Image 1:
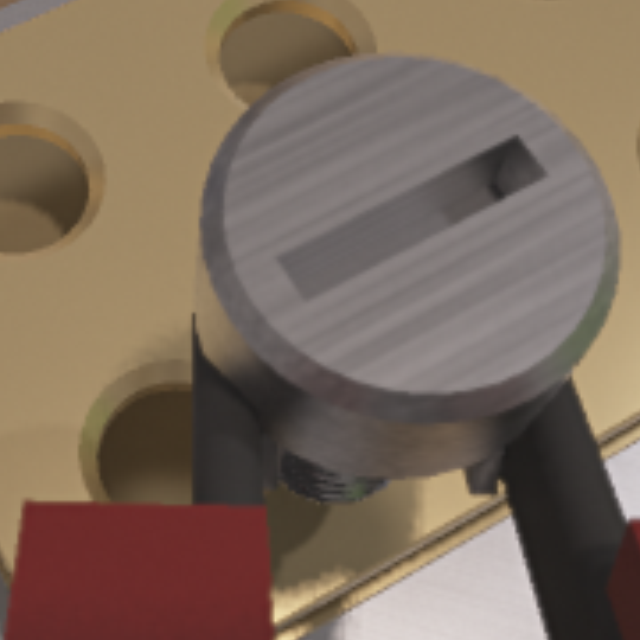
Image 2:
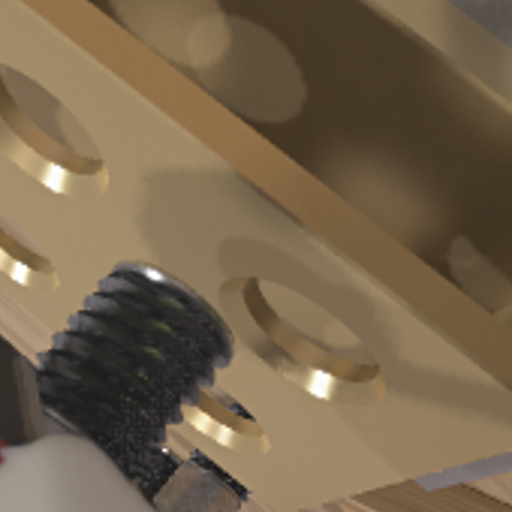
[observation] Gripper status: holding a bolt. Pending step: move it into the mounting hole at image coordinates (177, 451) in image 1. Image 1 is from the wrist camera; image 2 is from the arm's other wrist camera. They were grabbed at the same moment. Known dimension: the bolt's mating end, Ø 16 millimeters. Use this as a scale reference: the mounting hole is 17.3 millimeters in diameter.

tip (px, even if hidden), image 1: [331, 433]
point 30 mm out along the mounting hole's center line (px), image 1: [191, 342]
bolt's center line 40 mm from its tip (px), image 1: [402, 246]
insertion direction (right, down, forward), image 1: [-0.04, 0.38, 0.93]
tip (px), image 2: [176, 308]
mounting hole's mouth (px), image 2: [298, 342]
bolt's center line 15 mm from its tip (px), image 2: [83, 418]
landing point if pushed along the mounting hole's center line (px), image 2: [228, 245]
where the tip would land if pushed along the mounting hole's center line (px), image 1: [319, 459]
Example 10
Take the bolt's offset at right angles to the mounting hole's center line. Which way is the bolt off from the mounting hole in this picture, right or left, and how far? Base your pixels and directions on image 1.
Right, 14.8 mm
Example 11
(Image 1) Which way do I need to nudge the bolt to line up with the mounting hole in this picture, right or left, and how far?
Left, 14.8 mm
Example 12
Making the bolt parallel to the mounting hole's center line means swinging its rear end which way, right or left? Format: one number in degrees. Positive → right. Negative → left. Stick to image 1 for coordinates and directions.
1
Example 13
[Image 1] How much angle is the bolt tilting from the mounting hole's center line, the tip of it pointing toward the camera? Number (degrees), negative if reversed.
1
